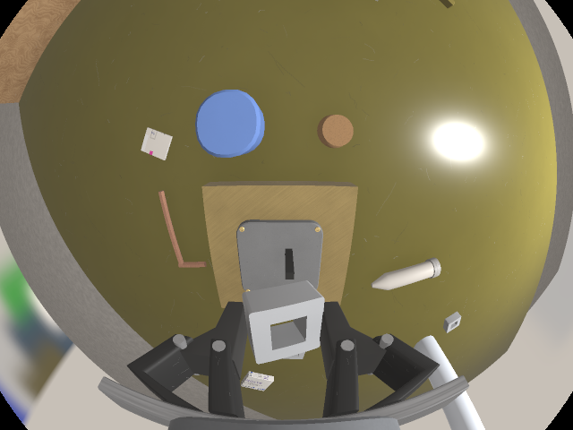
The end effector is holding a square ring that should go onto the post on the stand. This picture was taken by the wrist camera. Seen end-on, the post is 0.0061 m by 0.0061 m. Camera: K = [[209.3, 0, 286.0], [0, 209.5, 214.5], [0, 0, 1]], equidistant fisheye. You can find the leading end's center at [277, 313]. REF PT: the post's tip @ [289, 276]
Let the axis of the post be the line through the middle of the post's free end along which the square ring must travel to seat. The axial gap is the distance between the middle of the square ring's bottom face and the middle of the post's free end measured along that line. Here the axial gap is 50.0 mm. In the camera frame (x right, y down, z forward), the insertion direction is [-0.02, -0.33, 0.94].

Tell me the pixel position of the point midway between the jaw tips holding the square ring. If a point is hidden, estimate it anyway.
[283, 316]
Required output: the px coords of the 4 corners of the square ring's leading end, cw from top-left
[241, 291], [308, 279], [306, 328], [249, 342]
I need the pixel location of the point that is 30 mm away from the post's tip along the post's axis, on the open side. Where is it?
[291, 306]
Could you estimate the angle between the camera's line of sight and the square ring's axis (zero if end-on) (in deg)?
41.5°
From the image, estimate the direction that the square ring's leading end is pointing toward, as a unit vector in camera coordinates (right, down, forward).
[-0.34, -0.19, 0.92]
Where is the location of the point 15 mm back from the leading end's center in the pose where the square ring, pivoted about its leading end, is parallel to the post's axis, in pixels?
[277, 338]
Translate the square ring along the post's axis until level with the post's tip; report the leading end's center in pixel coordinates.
[279, 258]
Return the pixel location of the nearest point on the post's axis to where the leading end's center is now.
[292, 332]
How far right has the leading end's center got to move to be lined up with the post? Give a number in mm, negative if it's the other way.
7
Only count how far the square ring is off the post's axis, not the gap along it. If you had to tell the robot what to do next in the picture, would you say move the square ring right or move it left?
I'd say move it right.
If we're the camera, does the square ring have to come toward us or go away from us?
away from us
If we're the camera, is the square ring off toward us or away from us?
toward us
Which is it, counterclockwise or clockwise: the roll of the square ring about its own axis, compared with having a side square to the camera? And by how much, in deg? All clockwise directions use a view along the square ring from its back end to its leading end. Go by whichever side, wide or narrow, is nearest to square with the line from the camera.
Clockwise, 19.4°
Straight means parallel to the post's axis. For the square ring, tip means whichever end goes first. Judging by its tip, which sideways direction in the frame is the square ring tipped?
Left
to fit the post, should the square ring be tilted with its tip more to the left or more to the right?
right
